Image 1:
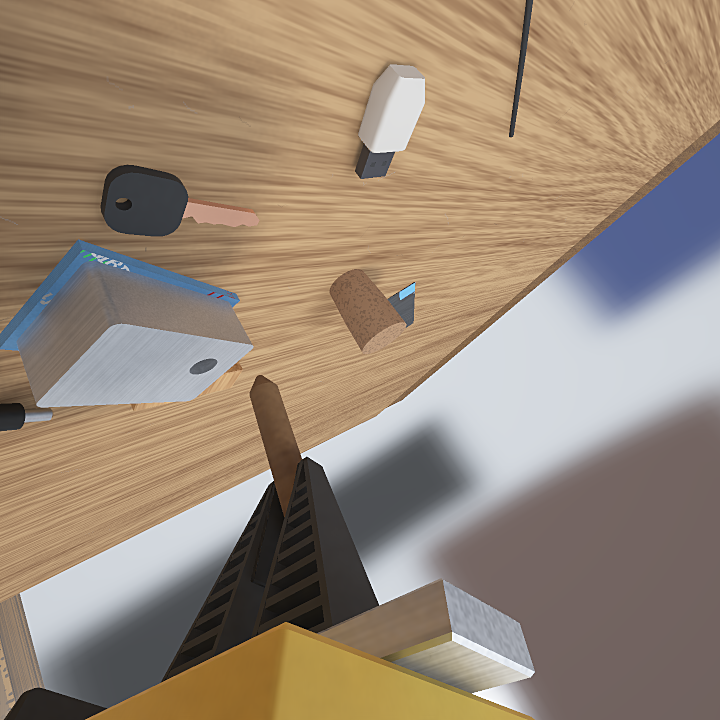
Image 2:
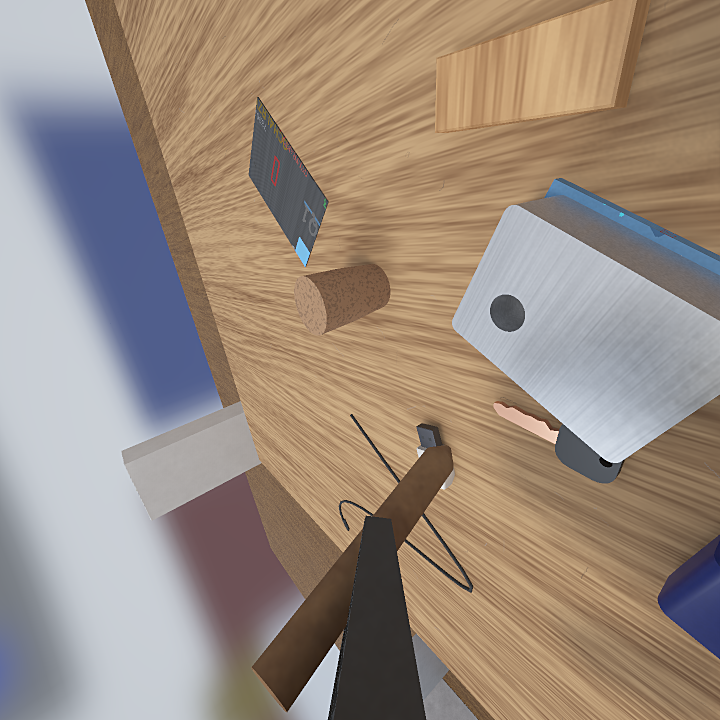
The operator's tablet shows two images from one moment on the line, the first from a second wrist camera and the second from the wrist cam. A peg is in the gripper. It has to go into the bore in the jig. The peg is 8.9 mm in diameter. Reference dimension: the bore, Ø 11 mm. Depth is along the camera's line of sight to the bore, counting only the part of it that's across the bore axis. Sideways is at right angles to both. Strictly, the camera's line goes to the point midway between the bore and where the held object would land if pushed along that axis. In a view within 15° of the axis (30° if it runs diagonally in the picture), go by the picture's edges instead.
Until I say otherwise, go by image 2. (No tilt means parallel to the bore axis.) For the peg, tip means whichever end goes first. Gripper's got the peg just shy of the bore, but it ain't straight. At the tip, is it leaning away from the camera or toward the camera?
Away
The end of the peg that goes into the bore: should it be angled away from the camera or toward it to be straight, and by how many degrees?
Toward the camera, 7°
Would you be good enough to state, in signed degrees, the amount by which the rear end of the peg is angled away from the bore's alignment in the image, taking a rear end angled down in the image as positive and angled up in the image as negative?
+12°
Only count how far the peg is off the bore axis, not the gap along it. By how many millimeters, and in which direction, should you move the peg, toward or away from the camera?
22.9 mm toward the camera
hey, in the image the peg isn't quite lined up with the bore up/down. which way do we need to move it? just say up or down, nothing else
up
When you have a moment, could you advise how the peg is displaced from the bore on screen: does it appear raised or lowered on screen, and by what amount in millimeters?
Lowered, 23.7 mm
